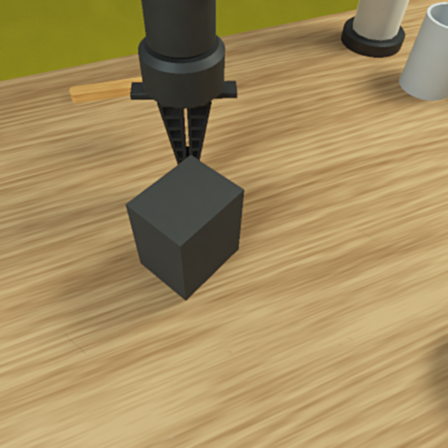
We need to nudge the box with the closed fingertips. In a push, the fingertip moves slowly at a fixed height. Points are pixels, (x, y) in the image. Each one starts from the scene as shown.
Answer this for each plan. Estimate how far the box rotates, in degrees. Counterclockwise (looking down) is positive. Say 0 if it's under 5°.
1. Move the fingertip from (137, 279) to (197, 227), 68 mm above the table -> 29
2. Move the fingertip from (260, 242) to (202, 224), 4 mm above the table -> 43
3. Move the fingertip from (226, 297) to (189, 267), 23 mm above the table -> -27
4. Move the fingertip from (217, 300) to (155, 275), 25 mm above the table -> -39
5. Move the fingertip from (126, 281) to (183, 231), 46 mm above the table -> 0
